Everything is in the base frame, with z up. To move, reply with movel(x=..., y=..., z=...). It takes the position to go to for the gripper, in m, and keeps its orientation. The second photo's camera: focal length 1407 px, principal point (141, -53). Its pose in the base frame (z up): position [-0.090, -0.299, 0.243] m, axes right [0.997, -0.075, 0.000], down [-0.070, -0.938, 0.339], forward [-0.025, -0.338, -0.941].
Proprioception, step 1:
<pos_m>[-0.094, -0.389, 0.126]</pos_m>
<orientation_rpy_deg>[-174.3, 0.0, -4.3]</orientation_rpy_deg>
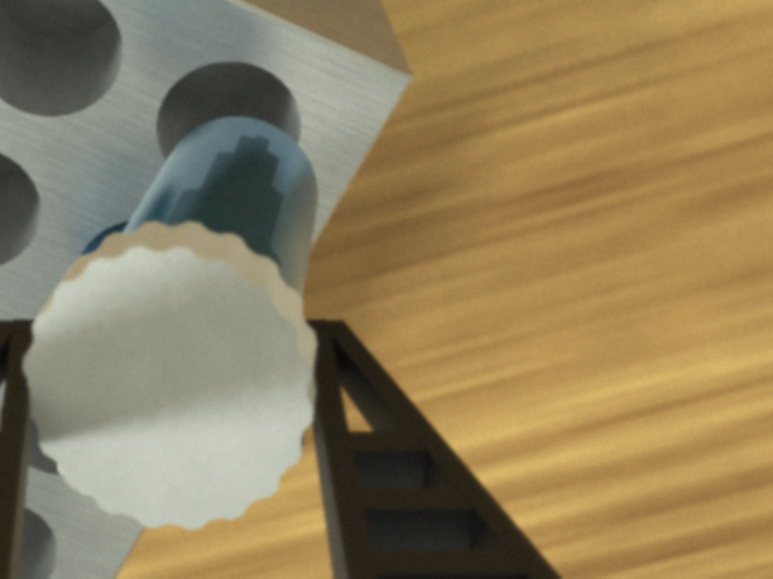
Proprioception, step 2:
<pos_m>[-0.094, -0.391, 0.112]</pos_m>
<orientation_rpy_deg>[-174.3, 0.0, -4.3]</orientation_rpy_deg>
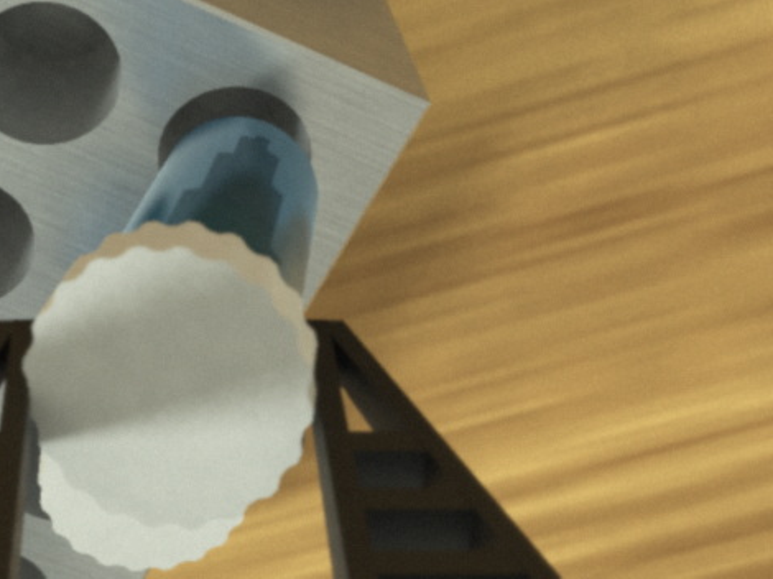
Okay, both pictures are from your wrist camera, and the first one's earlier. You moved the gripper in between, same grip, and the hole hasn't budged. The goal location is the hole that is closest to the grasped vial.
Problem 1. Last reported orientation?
[-174.3, 0.0, -4.3]
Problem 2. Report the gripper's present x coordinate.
-0.094 m
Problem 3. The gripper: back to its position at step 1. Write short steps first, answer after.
Now at [-0.094, -0.391, 0.112]
Move by [0.000, 0.002, 0.014]
x: -0.094 + 0.000 = -0.094
y: -0.391 + 0.002 = -0.389
z: 0.112 + 0.014 = 0.126
So: movel(x=-0.094, y=-0.389, z=0.126)
